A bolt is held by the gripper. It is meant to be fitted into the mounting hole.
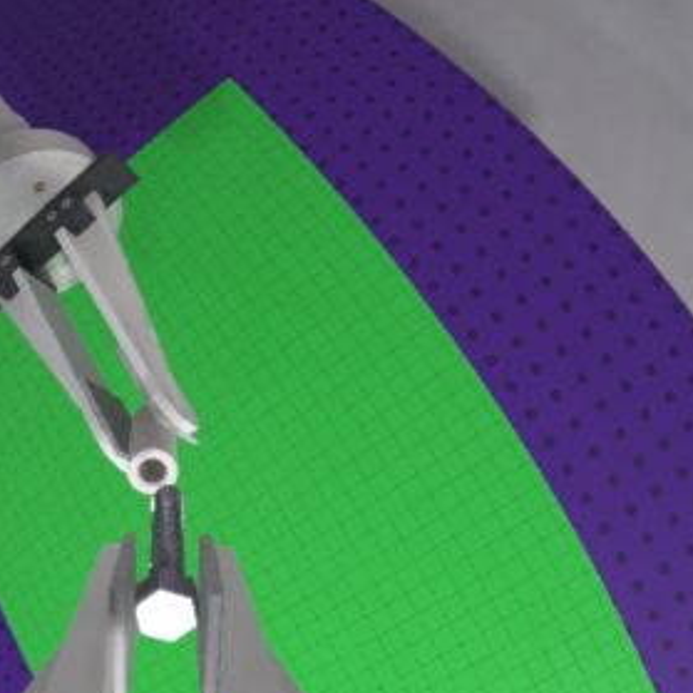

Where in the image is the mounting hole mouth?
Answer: (152, 472)

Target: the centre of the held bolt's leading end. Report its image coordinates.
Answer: (168, 496)

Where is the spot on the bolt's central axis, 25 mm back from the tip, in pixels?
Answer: (167, 547)

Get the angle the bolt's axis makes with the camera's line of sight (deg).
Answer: 27 degrees

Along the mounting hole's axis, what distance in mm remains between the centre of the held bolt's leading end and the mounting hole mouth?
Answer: 28 mm

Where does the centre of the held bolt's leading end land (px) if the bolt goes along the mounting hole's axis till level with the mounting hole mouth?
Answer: (167, 453)

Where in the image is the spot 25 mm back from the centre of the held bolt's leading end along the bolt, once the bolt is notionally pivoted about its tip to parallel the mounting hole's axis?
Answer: (169, 547)

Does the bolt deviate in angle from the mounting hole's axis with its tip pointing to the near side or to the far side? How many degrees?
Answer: 0 degrees

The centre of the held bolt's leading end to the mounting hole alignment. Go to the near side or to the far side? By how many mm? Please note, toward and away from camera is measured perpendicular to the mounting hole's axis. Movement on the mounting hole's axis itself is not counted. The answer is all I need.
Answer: Far side, 6 mm

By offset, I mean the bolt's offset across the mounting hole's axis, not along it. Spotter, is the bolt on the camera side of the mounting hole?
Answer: Yes
